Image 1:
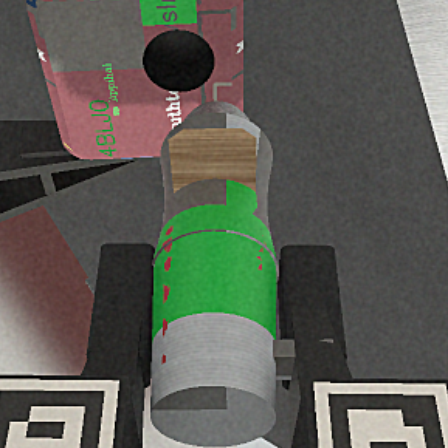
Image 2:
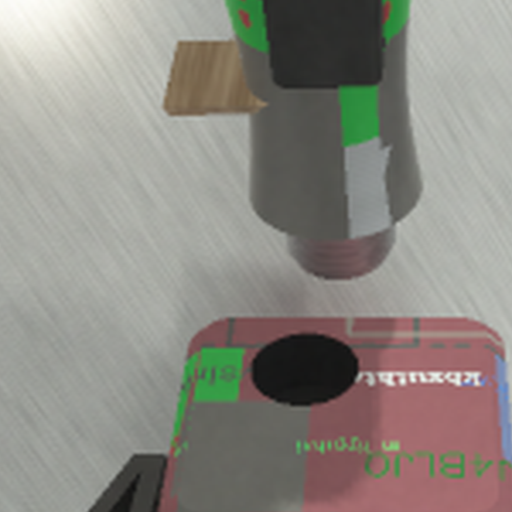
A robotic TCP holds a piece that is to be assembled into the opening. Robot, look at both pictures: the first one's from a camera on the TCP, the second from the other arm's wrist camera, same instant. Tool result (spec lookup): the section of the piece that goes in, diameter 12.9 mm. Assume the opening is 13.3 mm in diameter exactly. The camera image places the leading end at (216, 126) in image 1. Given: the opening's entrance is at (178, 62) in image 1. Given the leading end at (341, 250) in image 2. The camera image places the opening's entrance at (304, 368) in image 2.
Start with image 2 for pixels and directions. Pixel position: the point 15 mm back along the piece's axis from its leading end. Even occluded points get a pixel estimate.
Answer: (331, 136)
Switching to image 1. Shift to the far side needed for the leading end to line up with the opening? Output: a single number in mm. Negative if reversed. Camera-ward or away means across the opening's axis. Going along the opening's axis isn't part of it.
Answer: -4.5
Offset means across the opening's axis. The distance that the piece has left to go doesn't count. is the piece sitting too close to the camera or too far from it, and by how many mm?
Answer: too far from the camera, 4.5 mm
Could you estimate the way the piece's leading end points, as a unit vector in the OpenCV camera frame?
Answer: [0.01, -0.82, 0.58]
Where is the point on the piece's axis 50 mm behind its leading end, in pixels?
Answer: (213, 357)
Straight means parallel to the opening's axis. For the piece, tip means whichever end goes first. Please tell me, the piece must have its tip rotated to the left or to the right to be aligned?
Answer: To the left.
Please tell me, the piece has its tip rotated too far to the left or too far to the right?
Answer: Too far to the right.
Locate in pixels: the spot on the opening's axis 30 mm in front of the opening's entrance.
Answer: (177, 177)
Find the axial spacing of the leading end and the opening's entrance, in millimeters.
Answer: 12.5 mm
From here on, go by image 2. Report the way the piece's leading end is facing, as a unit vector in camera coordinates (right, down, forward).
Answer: [0.03, 0.63, 0.77]
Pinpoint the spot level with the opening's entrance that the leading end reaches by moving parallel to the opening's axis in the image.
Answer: (345, 333)
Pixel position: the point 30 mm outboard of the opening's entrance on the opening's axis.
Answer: (286, 147)
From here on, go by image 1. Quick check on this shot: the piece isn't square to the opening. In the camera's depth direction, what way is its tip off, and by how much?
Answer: Away from the camera, 1.8°
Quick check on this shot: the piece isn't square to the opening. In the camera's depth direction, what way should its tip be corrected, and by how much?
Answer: Toward the camera, 1.8°
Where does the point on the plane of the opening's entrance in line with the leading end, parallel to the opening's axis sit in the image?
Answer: (215, 82)
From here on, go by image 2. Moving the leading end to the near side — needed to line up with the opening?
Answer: yes
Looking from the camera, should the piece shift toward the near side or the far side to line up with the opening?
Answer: Near side
